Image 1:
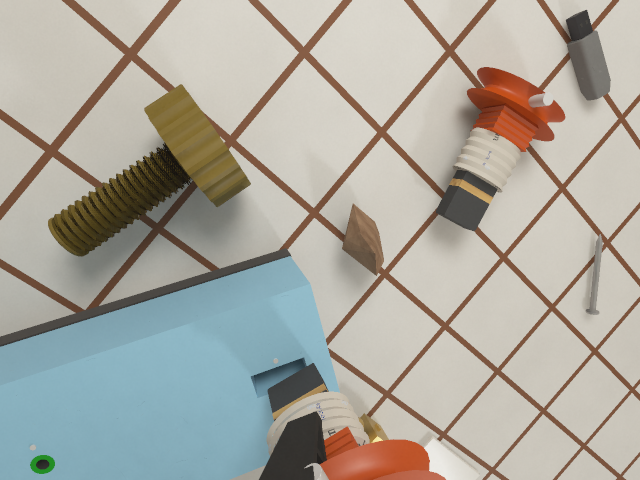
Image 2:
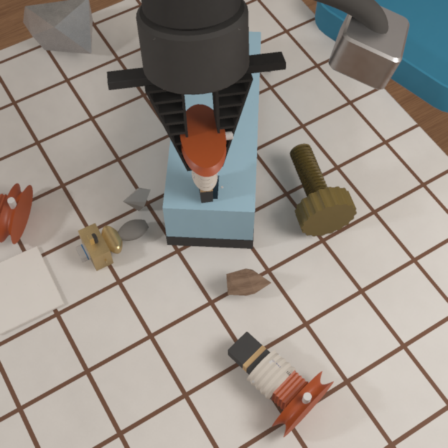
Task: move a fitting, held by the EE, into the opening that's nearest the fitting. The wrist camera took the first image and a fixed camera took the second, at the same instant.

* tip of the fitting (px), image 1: (295, 383)
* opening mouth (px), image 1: (281, 377)
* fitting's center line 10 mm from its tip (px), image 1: (300, 397)
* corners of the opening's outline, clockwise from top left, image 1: (250, 376), (304, 357), (310, 378), (257, 398)
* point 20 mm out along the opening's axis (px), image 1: (289, 407)
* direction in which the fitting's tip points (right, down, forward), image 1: [-0.24, -0.22, 0.95]
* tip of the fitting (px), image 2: (205, 191)
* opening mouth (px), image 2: (211, 186)
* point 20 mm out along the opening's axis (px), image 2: (211, 172)
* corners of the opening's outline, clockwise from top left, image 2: (206, 174), (219, 175), (217, 199), (204, 198)
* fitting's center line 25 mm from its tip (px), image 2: (204, 173)
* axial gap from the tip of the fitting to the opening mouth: 0 mm
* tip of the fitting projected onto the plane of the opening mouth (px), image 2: (205, 191)
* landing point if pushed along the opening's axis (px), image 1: (295, 383)

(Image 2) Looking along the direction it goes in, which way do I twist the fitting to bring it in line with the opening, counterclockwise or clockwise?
Twist it 12° clockwise.

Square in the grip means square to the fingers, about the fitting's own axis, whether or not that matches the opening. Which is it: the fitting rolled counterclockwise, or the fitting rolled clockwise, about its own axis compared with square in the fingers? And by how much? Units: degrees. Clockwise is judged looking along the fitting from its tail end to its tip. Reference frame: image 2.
0°

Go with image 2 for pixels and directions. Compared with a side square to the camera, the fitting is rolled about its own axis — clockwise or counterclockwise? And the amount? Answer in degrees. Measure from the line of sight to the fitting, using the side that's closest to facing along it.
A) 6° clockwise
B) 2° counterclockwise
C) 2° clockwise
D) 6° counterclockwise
D

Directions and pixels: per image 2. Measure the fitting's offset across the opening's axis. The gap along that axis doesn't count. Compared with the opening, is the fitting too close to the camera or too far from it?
Too close

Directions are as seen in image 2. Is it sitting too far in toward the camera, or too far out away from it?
Too far in toward the camera

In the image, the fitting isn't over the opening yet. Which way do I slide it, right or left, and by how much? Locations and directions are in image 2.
Right, 5 mm

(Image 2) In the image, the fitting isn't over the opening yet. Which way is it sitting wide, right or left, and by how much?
Left, 5 mm

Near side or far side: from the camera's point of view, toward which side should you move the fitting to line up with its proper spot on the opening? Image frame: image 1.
Near side

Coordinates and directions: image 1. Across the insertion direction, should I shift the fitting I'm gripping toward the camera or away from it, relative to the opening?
I should shift it toward the camera.
